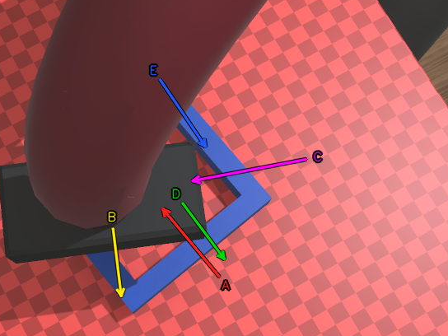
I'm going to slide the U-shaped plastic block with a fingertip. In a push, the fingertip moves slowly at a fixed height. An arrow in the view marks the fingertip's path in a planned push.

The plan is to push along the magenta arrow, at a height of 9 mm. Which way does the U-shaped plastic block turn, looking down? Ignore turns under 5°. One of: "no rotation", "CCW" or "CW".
CCW
